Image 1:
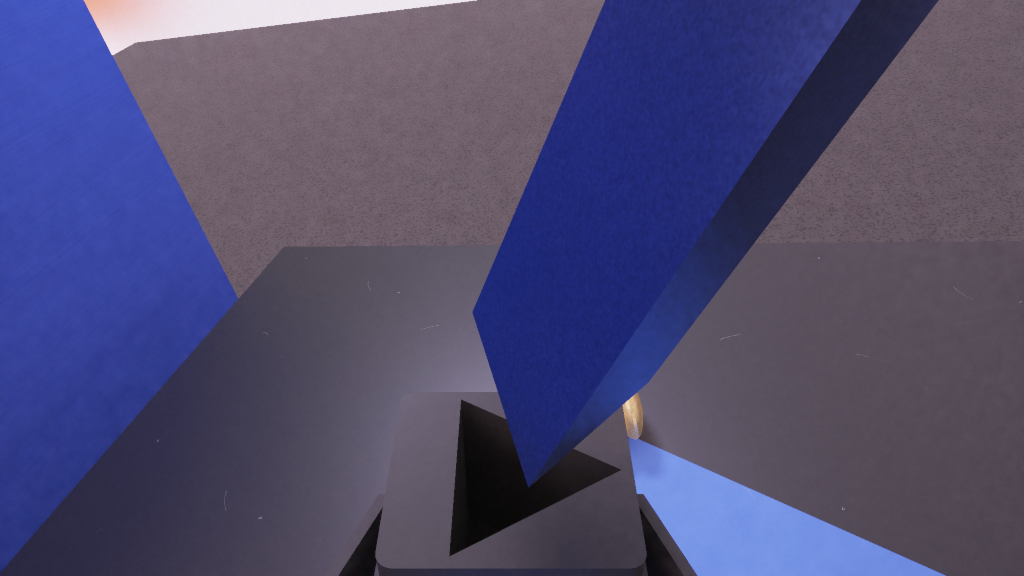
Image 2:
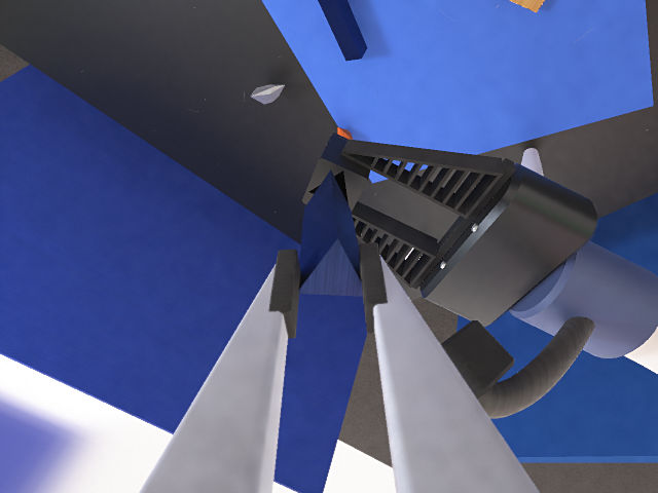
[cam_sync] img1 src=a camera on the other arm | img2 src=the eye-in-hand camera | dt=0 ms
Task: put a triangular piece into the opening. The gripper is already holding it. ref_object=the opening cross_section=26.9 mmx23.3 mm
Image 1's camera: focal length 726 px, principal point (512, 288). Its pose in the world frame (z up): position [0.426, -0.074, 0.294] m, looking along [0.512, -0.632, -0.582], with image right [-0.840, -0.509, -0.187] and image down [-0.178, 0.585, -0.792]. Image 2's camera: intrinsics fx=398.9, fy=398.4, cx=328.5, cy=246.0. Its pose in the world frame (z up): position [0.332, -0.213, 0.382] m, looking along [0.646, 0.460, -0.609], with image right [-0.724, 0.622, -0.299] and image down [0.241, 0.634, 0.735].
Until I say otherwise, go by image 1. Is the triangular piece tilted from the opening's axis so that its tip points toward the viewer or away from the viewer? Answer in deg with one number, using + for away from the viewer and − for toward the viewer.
7
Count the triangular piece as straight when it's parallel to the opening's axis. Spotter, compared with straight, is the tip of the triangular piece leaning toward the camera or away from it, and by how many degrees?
Away from the camera, 7°
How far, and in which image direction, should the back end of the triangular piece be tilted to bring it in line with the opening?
18° to the left
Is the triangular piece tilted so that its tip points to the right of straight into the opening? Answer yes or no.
no
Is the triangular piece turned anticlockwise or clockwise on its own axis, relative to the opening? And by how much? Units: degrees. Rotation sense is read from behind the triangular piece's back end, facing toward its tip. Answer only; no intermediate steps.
18 degrees anticlockwise
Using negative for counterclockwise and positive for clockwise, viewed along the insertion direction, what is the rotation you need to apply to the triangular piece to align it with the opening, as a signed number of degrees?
+18°
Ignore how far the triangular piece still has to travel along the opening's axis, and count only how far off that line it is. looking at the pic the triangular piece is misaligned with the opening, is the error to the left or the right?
to the right
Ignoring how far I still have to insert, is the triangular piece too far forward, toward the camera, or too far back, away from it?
It's too far back.
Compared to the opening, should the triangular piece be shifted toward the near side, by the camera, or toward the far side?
Toward the near side, 2.0 mm.
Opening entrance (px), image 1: (511, 469)
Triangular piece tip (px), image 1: (551, 388)
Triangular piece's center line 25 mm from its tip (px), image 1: (632, 255)
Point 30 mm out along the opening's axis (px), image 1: (510, 304)
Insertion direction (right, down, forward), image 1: [0.00, 0.79, 0.61]
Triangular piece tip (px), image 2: (328, 196)
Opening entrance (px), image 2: (333, 191)
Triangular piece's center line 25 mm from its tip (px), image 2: (329, 213)
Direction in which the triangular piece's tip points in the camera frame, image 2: [-0.02, -0.44, 0.90]
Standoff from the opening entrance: 14.3 mm
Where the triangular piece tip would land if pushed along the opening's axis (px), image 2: (334, 183)
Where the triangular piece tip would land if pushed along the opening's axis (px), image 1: (548, 459)
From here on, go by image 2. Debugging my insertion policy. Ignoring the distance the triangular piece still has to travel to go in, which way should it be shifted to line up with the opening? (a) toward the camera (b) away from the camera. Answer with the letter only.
b
